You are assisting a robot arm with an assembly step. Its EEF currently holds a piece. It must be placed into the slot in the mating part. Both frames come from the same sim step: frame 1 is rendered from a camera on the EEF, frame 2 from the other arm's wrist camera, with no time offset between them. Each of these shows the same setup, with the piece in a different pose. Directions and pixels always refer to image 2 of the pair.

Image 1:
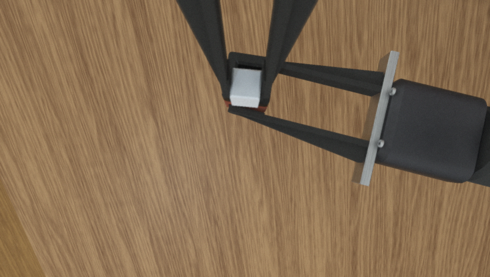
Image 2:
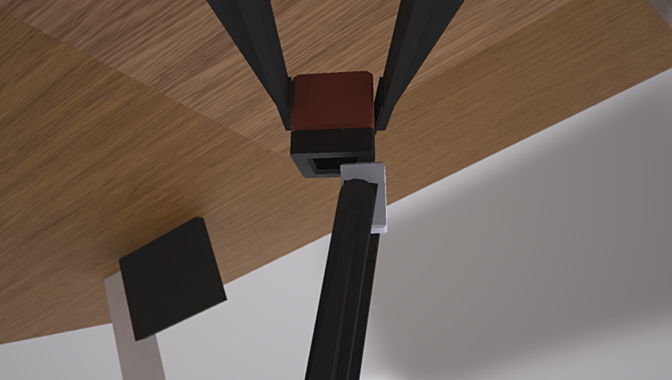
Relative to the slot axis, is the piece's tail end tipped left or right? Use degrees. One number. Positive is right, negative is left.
0

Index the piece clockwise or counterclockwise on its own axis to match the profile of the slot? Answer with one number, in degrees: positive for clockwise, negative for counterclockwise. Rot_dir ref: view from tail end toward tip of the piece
4

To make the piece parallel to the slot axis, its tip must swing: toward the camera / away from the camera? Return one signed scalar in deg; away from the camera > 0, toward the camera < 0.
0

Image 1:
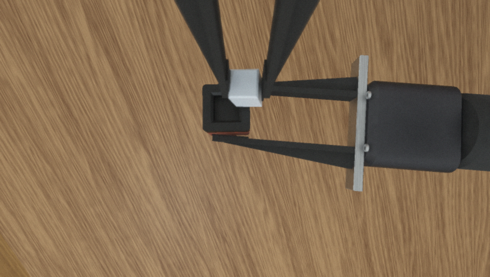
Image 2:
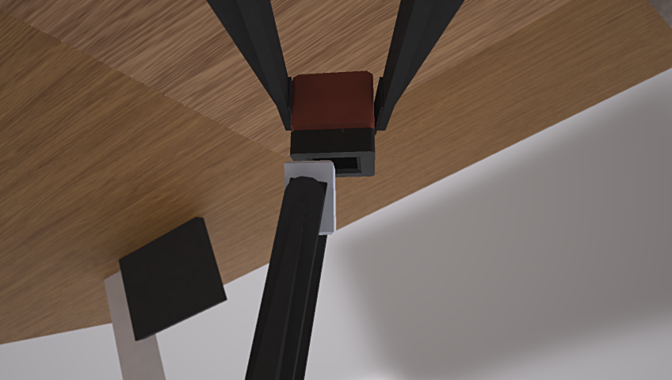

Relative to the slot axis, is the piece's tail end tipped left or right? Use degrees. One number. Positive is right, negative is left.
1

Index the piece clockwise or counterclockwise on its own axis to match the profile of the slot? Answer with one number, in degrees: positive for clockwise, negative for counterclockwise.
-3

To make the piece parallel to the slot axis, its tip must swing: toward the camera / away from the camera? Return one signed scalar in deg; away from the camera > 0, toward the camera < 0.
9

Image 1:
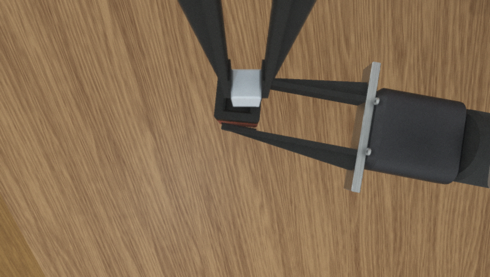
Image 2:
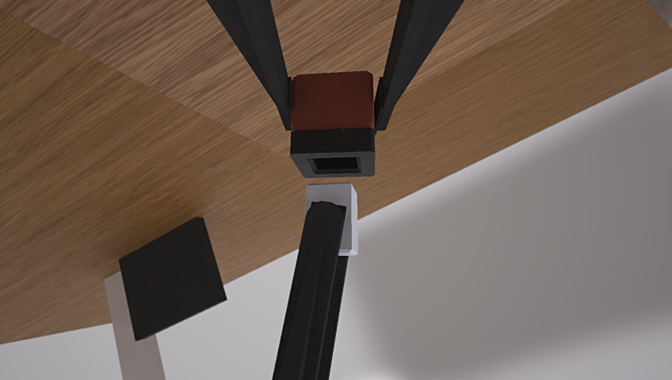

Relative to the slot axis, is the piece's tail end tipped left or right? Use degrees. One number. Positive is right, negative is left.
0

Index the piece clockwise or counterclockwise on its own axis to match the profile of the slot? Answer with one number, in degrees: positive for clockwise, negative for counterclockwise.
5

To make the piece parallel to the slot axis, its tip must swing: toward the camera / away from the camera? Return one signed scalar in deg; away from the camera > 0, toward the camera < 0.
0

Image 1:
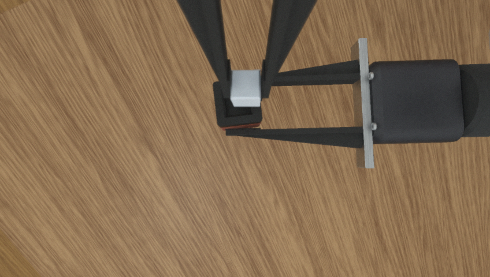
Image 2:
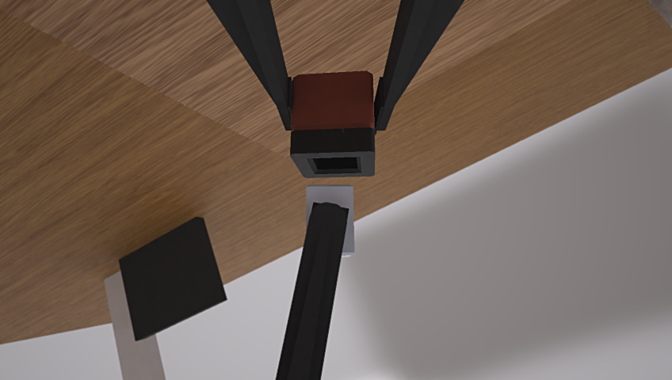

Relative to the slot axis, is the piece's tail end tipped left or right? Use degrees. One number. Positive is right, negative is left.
1

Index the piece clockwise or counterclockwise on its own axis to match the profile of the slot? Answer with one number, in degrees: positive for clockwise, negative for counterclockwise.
-7

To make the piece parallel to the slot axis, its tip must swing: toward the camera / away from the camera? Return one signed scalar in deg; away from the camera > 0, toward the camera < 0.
2

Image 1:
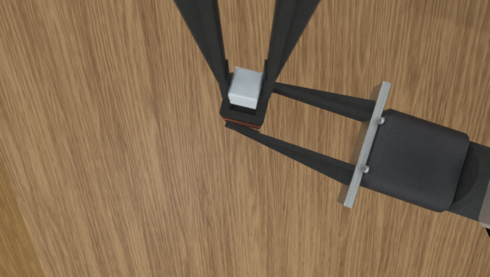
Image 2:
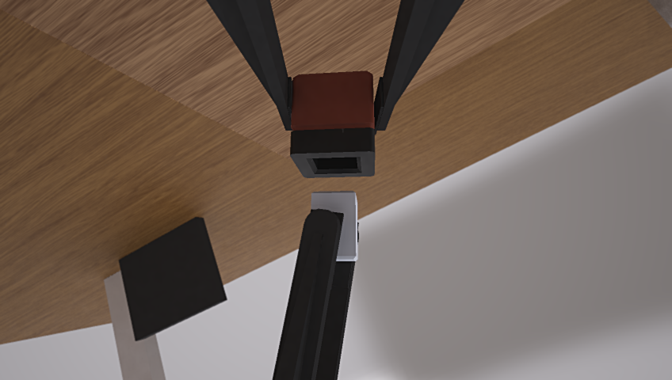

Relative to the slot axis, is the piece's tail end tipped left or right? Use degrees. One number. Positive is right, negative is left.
0

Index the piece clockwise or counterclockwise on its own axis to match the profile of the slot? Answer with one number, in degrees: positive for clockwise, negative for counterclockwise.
0

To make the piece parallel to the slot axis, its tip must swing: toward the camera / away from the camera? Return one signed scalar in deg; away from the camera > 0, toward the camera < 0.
0
